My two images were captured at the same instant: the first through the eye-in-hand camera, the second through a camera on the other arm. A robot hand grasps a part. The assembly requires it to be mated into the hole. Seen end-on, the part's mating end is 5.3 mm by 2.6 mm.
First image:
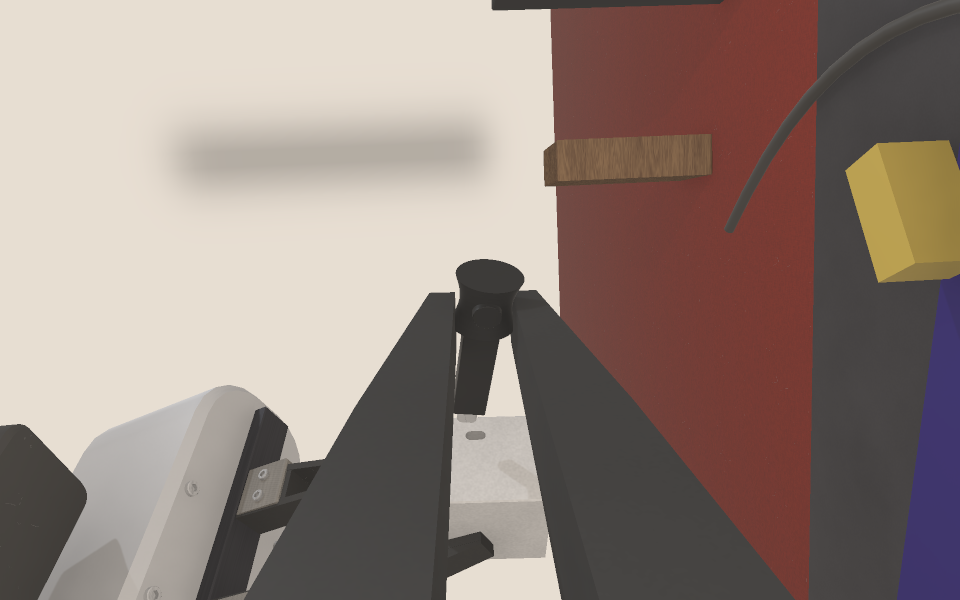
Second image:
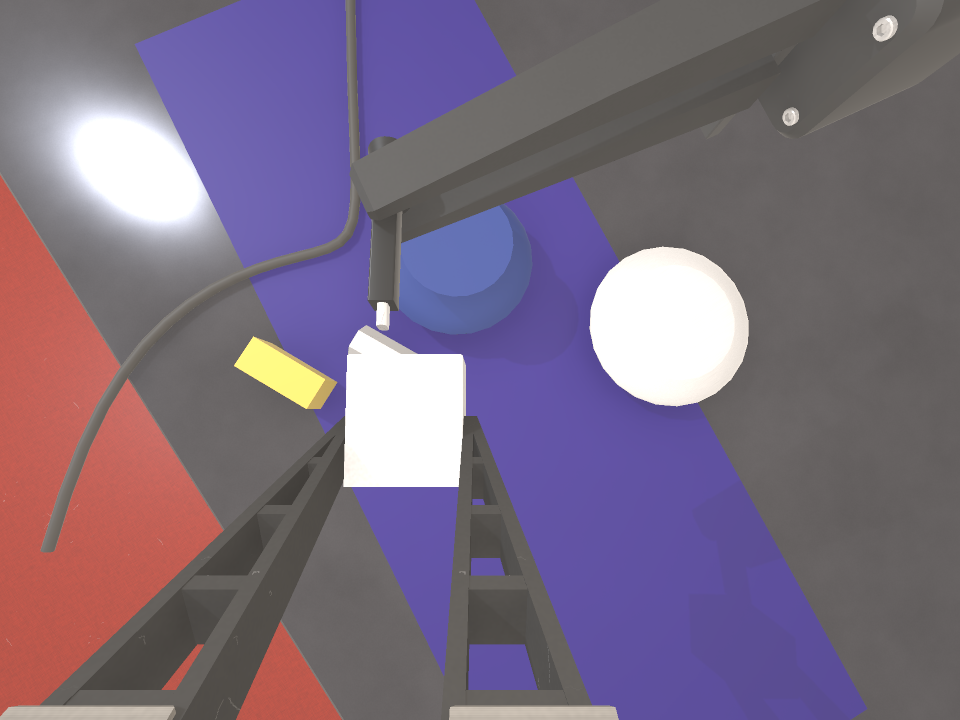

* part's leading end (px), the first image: x=466, y=418
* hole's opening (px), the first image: x=475, y=435
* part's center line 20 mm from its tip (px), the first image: x=475, y=367
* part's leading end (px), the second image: x=382, y=327
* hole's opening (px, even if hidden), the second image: x=383, y=358
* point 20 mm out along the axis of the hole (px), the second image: x=385, y=280
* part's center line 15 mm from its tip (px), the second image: x=385, y=270
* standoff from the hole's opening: 7.4 mm
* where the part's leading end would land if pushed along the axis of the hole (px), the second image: x=382, y=357
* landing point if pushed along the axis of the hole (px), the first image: x=467, y=435
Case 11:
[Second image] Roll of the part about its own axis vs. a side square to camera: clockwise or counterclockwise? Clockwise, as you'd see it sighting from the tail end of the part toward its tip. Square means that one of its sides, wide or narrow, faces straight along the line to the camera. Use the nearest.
clockwise
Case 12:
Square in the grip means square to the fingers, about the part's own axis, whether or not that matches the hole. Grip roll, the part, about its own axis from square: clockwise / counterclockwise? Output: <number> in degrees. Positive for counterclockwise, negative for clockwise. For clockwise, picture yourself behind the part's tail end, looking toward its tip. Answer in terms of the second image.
0
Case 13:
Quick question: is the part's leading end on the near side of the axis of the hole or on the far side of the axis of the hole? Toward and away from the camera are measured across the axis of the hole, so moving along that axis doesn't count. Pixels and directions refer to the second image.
near side
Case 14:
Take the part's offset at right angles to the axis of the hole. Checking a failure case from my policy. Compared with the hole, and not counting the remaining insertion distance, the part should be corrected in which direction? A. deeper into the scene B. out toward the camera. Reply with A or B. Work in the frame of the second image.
A
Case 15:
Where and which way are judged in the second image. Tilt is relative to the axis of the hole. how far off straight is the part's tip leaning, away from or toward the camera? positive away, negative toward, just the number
-7°
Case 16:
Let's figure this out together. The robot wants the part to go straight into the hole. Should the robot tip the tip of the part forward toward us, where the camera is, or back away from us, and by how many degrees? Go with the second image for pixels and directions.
Back away from us, 7 degrees.
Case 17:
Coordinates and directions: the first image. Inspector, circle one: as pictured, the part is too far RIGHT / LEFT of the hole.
Left
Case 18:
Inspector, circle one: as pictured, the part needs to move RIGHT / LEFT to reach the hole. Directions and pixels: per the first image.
Right
